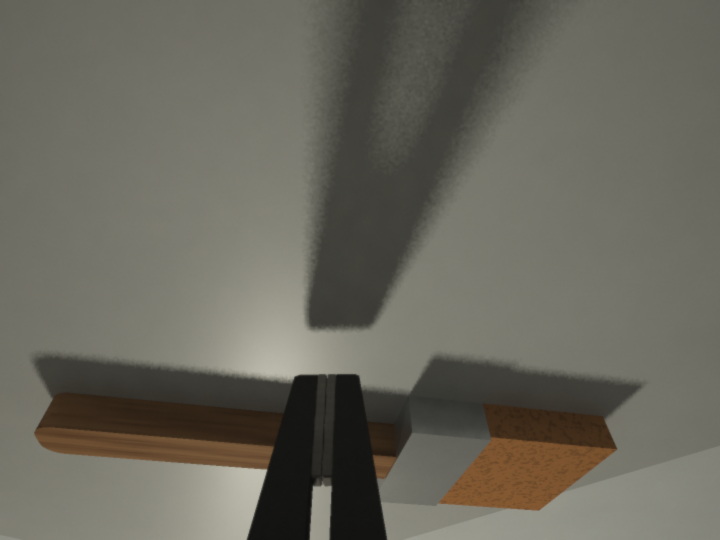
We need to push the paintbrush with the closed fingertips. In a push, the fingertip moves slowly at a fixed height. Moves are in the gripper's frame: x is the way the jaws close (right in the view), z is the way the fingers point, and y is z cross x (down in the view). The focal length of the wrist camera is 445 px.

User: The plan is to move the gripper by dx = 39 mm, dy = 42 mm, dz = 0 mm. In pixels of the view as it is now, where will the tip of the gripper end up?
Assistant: [448, 445]

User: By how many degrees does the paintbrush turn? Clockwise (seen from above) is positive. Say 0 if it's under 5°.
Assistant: 12
